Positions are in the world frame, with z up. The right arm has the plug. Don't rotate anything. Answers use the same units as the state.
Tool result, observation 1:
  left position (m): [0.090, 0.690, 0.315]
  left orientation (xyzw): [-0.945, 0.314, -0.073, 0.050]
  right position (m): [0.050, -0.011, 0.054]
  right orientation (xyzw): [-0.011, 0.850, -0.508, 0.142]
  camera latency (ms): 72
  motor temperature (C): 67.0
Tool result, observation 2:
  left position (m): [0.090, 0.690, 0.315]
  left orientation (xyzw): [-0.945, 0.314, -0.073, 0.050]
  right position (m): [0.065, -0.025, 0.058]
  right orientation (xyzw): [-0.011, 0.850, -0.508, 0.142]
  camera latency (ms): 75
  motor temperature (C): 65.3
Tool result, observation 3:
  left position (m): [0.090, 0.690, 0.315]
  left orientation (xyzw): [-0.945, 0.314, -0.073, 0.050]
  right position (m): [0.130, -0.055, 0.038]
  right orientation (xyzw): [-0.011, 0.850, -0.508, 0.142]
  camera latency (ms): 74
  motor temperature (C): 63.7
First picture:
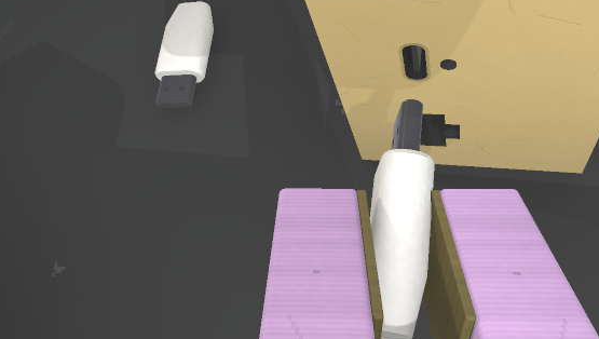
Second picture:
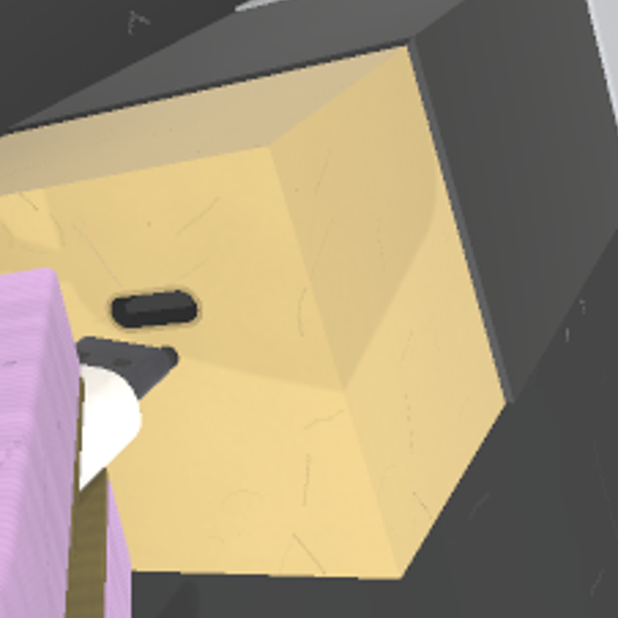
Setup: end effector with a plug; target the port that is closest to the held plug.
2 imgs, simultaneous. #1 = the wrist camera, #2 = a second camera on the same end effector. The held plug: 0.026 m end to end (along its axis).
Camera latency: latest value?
74 ms
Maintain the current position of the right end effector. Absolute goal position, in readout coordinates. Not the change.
[0.130, -0.055, 0.038]
